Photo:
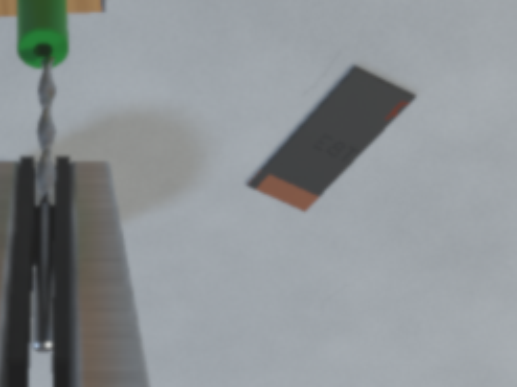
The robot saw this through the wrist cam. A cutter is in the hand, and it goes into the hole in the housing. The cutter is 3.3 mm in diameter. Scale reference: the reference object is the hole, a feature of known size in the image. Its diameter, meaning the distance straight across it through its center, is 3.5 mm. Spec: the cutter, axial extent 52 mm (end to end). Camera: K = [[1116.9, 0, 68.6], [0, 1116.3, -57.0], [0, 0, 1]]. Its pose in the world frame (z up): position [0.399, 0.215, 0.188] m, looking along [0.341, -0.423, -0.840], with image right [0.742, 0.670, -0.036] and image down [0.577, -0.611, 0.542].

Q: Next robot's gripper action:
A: Tilt the cutter's tail end 2° right and 17° toward the camera, pivoting on its leading end. Move the cutter 1 mm left and 1 mm toward the camera. Then guide it straight in.

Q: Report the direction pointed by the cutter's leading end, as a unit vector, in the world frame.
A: [-0.22, 0.19, -0.96]

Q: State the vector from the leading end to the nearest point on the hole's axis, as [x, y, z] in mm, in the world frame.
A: [-1.1, 0.1, 0.1]

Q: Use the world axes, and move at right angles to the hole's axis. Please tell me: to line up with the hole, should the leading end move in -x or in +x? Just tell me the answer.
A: -x

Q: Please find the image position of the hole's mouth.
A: [43, 50]

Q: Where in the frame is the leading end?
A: [47, 59]

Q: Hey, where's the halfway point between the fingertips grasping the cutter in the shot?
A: [45, 187]

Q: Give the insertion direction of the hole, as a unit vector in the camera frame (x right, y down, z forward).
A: [-0.04, -0.54, 0.84]

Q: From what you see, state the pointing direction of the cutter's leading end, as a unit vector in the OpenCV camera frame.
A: [0.00, -0.76, 0.65]

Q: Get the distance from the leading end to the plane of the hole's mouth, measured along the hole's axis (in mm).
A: 2

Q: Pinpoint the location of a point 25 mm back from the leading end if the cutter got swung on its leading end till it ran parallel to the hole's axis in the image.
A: [50, 158]

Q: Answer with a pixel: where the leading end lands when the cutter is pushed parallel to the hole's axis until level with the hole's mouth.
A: [47, 53]
